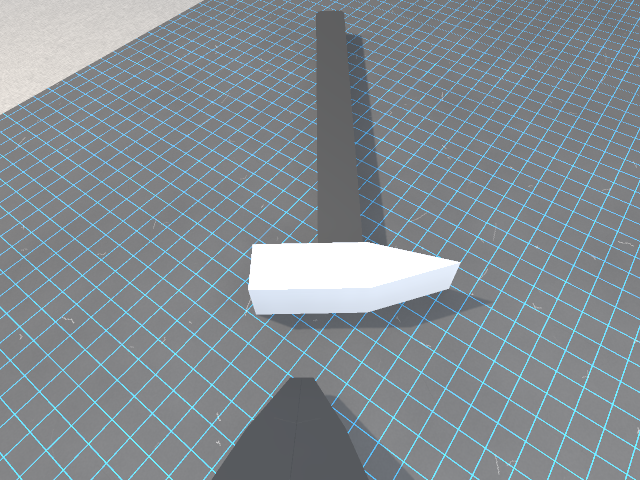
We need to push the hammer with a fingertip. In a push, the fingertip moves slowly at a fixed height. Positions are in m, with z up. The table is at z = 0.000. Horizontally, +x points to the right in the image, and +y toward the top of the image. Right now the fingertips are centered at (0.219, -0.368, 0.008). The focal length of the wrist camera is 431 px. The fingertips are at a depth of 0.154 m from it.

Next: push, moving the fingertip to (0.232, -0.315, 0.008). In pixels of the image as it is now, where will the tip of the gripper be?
(334, 259)

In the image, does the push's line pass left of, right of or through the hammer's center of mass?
Through it

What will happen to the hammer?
It slides along with almost no turn.
